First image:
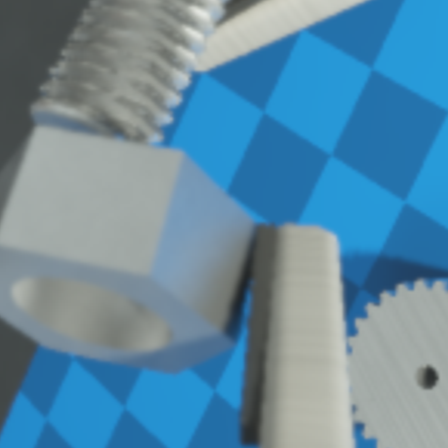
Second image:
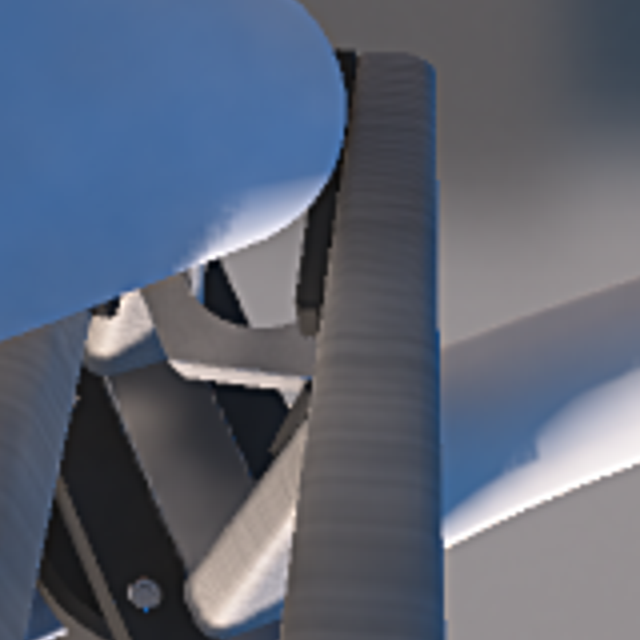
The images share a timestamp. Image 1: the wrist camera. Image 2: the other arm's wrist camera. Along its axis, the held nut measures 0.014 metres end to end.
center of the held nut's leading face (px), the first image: x=125, y=202
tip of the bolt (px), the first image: x=86, y=143
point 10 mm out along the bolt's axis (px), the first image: x=49, y=217
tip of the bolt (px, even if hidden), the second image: x=285, y=117
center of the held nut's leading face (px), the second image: x=259, y=247
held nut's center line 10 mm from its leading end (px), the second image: x=265, y=265
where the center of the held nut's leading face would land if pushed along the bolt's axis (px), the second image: x=247, y=252
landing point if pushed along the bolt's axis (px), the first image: x=151, y=147

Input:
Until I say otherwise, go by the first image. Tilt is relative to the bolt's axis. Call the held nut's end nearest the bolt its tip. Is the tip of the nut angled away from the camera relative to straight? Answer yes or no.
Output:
yes

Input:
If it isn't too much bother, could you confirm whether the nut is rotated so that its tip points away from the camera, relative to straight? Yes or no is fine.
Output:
Yes

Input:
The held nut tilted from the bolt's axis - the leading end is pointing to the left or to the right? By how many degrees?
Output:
8 degrees left

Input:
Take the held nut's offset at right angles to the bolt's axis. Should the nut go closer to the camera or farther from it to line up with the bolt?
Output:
Farther
